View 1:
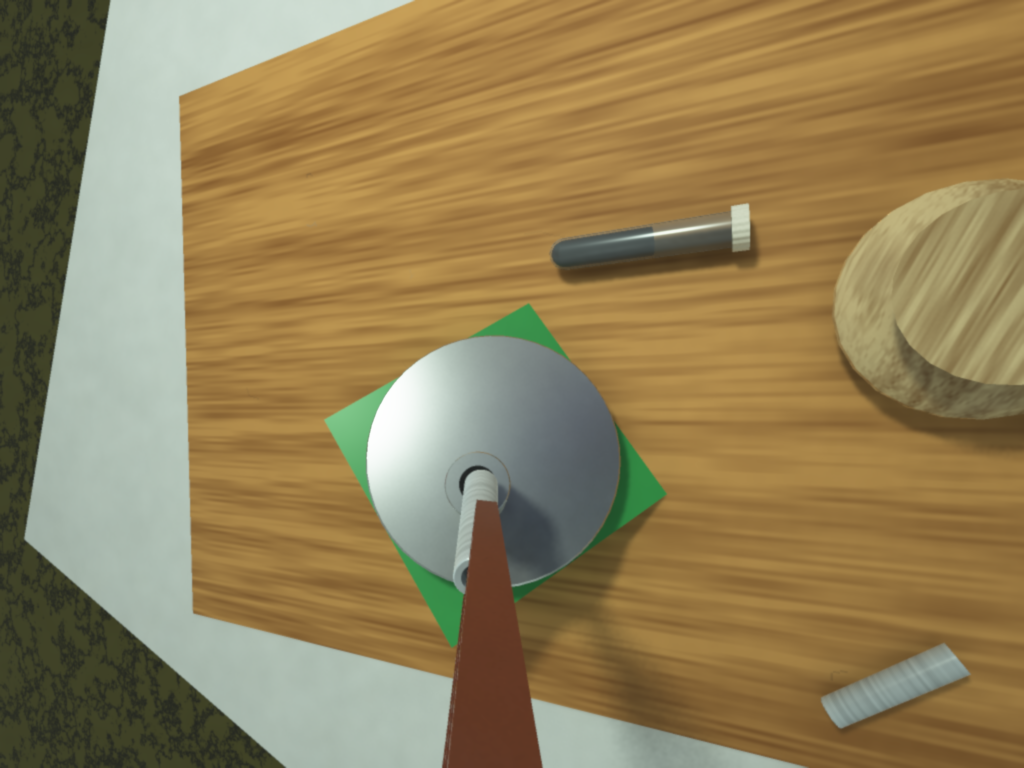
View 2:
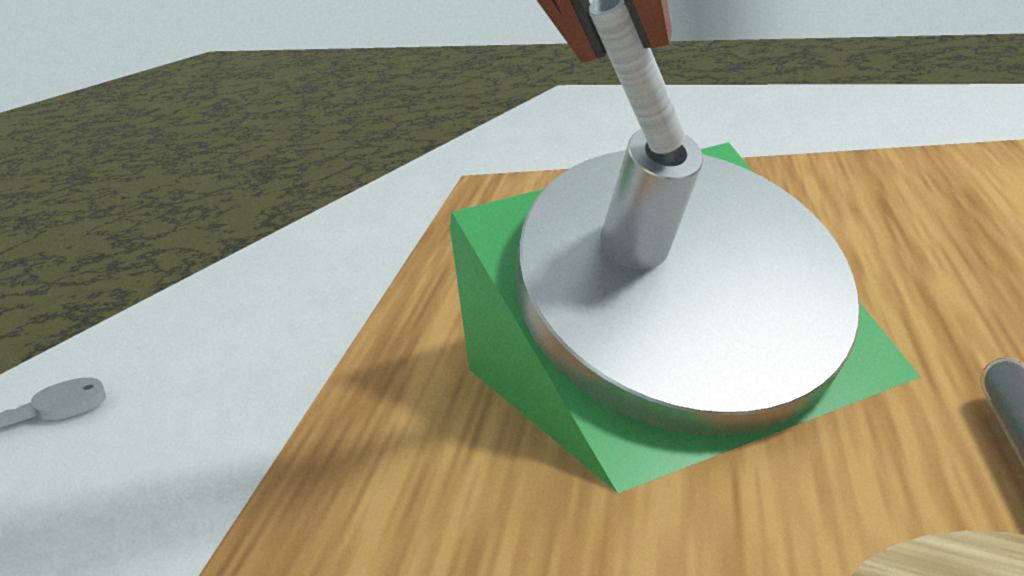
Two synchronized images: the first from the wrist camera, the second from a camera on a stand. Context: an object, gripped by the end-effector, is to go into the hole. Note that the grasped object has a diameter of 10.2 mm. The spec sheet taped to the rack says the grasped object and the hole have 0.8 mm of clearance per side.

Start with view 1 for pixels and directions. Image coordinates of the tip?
(481, 485)

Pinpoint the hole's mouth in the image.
(477, 484)

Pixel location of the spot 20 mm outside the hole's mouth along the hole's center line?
(475, 475)

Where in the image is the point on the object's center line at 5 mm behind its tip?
(480, 492)

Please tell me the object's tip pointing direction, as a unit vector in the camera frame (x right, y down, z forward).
[-0.04, -0.26, 0.97]

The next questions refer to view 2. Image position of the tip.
(667, 140)

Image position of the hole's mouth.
(666, 151)

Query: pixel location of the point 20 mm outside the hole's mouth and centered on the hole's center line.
(685, 95)

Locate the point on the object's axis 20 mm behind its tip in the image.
(643, 84)

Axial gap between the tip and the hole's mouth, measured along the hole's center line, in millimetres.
5 mm

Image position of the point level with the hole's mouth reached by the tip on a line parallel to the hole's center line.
(662, 153)

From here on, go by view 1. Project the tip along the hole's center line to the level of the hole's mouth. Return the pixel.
(481, 486)

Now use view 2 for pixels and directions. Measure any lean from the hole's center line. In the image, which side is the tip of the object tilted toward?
Right

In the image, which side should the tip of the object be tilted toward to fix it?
Left

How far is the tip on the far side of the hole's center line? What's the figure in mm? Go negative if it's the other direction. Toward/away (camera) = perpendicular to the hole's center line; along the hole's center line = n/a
-1

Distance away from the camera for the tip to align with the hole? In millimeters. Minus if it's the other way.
1

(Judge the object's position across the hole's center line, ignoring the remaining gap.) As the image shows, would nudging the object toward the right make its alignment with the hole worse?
No

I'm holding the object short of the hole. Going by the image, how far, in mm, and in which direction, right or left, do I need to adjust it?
1 mm, right
